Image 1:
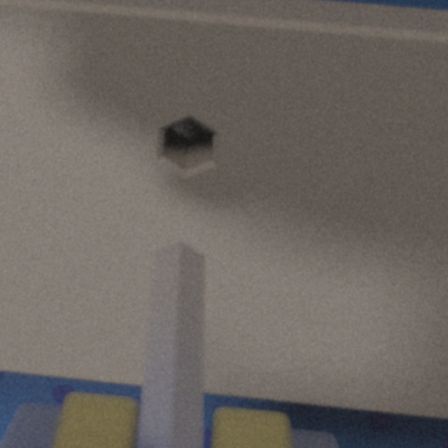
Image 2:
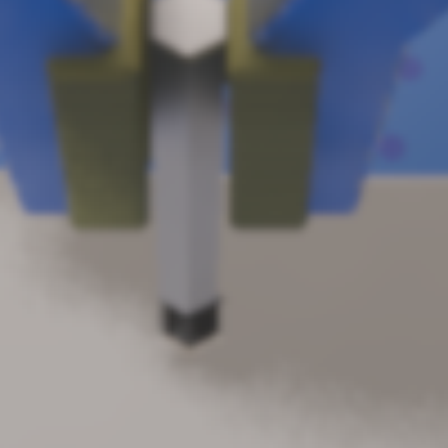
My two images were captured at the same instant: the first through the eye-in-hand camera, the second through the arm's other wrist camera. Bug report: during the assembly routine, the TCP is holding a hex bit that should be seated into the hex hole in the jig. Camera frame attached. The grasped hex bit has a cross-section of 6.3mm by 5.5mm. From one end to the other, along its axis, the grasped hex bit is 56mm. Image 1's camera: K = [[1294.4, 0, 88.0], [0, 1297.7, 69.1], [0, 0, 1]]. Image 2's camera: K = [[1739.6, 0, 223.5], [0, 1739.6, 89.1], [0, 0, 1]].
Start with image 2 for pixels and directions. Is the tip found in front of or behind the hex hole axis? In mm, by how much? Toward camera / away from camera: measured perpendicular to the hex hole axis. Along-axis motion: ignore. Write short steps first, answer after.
Image 2: tip at (188, 284), hex hole at (190, 317)
Image 1: tip at (178, 265), hex hole at (187, 147)
Let g be the gap along the axis, d the offset away from image 2's camera, and s the offset to the right in image 2
s ≈ -0.1 mm
In image 2 it looks 3.2 mm out along the axis: 0.3 g + 0.95 d = 3.2
In image 1 it looks 12.8 mm out along the axis: 0.41 g - 0.91 d - 0.05 s = 12.8
Solving: g = 22.7 mm, d = -3.8 mm
=> in front, 3.8 mm
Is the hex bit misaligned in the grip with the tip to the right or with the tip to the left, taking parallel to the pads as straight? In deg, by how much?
left, 1 degree
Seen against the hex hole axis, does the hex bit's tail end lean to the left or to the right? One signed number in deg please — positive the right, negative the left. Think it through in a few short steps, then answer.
Tip at (188, 284)
50 mm back along its center line: (189, 58)
If it were straight, that would be at (178, 58)
The difference has a component of 11.0 px to the right
At about 14.1 px/mm, that's 11.0 / 14.1 = 0.8 mm
Its tail end leans asin(0.8 / 50) = 1° that way, so its tip points to the left
=> 1
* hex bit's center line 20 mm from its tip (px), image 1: (173, 370)
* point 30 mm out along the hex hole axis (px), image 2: (186, 220)
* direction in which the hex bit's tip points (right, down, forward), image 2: [-0.02, 0.42, 0.91]
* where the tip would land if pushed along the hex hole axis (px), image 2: (191, 351)
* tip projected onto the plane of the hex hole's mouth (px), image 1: (186, 175)
